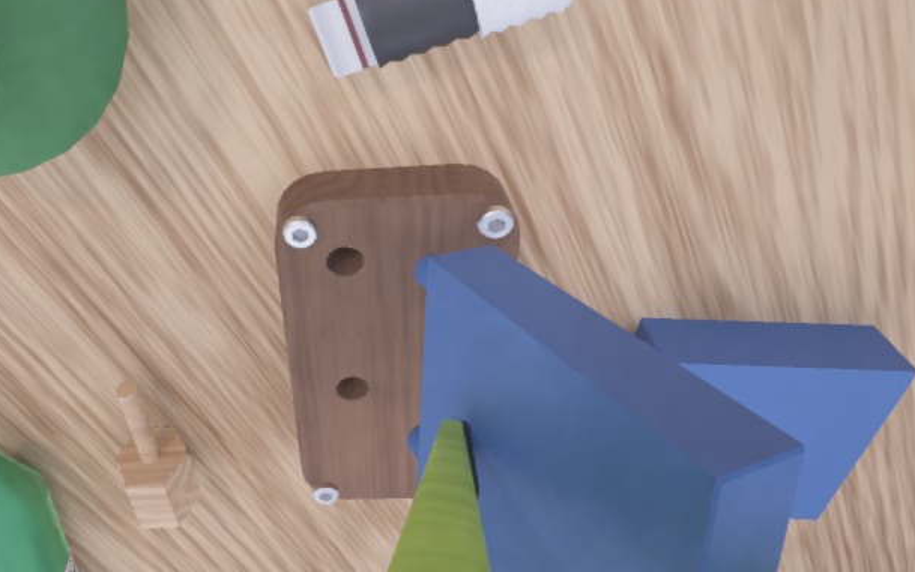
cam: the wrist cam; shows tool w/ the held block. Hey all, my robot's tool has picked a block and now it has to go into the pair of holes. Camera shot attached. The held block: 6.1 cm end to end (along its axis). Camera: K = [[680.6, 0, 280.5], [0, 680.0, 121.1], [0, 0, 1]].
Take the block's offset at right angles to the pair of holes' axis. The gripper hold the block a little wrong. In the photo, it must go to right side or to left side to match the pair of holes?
Left side
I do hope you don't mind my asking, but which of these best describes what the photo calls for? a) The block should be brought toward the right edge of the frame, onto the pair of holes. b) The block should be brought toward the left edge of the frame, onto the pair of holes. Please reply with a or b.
b
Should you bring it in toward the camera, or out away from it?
Out away from it
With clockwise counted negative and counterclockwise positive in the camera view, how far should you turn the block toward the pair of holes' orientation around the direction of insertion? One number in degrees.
+7°
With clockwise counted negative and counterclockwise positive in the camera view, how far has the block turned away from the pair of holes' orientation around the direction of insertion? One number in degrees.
-7°
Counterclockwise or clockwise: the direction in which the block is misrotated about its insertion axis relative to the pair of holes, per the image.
clockwise
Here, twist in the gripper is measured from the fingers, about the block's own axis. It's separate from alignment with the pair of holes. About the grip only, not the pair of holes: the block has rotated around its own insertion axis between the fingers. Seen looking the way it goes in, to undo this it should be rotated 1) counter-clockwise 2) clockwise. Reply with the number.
2
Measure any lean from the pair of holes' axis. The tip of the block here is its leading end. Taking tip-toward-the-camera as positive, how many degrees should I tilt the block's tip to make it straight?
11 degrees
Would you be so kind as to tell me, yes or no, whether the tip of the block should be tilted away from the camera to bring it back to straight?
No
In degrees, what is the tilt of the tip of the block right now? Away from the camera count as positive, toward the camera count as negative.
+11°
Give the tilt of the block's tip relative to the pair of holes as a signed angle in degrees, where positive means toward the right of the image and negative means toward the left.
-25°
